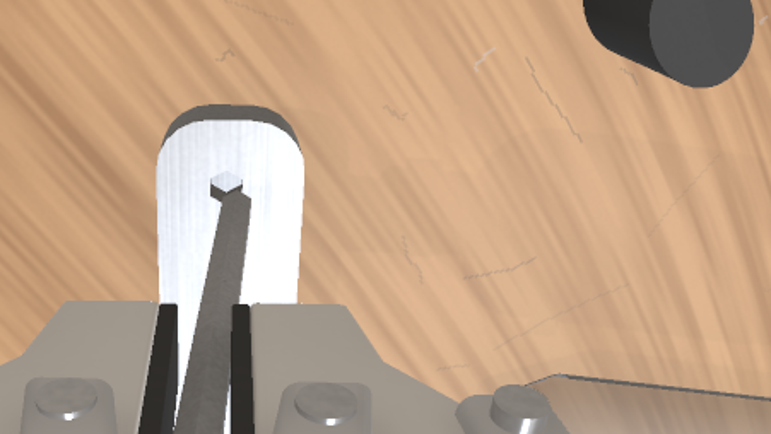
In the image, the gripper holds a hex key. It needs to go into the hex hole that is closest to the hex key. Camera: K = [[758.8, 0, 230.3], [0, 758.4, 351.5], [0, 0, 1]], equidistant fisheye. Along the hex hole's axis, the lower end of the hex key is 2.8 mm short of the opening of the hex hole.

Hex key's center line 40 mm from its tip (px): (210, 364)
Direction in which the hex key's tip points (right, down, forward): [0.07, -0.55, 0.83]

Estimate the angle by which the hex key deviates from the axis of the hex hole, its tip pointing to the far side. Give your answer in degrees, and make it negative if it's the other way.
-2

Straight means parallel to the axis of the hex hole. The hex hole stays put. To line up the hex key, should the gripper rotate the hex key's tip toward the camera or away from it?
Rotate the tip 2° away from the camera.
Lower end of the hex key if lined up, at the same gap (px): (226, 194)

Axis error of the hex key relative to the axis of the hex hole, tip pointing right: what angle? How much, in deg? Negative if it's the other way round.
4

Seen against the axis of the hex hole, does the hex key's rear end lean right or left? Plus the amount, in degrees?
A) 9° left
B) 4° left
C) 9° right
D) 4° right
B
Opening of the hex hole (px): (226, 187)

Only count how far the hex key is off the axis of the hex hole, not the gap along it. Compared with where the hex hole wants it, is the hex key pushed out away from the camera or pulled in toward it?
Pushed out

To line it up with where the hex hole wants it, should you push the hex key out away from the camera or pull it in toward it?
Pull in
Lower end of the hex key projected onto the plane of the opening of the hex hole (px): (237, 197)

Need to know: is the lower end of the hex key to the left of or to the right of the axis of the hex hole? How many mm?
Right, 1.6 mm

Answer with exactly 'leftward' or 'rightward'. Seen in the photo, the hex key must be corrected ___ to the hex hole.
leftward
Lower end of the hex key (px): (237, 204)
